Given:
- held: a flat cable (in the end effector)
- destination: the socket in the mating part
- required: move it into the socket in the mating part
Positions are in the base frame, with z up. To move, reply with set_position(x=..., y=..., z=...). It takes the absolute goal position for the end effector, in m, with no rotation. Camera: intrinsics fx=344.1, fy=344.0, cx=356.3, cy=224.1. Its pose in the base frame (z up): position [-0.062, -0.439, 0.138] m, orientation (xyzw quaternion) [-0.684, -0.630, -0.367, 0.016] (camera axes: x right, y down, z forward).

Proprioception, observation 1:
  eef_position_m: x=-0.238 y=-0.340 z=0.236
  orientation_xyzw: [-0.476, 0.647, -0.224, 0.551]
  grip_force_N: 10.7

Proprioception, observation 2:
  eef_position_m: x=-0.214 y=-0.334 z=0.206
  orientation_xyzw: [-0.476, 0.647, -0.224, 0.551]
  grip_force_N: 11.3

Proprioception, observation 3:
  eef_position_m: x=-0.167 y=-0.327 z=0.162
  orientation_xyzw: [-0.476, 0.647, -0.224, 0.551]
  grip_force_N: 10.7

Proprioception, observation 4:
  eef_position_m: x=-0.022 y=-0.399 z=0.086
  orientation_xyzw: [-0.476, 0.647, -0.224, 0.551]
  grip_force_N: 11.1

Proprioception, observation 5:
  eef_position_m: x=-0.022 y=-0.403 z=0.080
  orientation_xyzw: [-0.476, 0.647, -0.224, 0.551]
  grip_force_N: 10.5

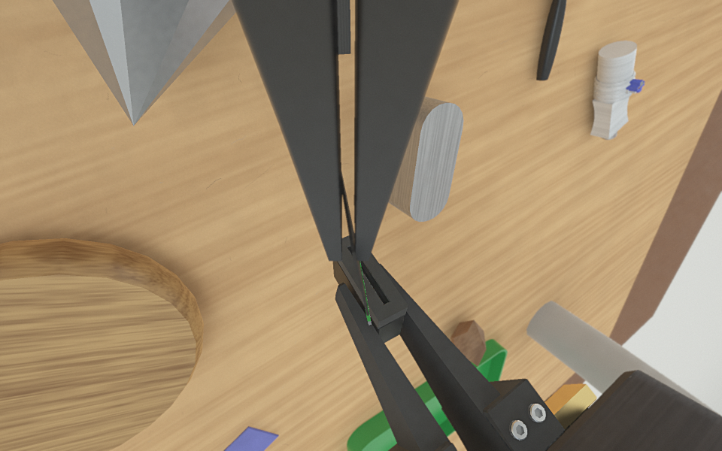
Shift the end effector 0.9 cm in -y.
set_position(x=-0.022, y=-0.412, z=0.080)
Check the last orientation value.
[-0.476, 0.647, -0.224, 0.551]
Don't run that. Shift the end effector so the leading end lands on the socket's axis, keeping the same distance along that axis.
set_position(x=-0.025, y=-0.399, z=0.075)
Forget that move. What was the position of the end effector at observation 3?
x=-0.167 y=-0.327 z=0.162
